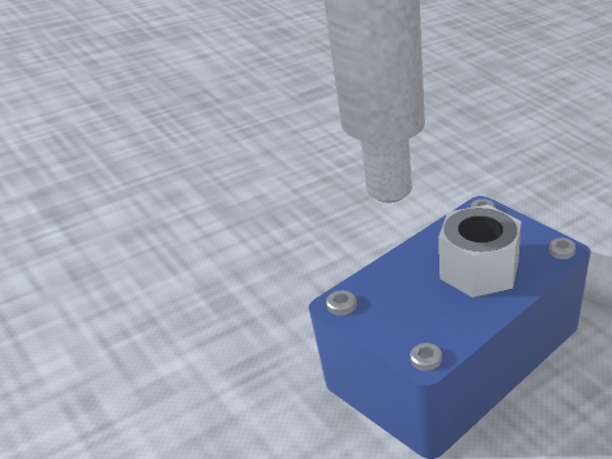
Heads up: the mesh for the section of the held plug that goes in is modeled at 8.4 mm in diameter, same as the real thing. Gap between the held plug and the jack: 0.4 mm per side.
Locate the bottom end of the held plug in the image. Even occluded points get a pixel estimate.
[389, 194]

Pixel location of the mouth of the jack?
[480, 229]

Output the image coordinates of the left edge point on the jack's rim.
[457, 229]

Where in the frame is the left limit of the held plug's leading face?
[373, 194]

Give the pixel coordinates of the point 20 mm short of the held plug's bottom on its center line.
[380, 87]

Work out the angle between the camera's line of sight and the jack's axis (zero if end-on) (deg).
55

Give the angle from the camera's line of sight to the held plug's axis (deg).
58

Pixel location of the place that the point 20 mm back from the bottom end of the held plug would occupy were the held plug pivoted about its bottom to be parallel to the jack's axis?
[380, 88]

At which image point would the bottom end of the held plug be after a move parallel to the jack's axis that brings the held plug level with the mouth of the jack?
[393, 235]

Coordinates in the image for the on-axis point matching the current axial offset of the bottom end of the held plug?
[481, 188]

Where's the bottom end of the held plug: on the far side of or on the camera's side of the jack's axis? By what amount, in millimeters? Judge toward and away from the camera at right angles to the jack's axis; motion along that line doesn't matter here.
2 mm to the camera's side
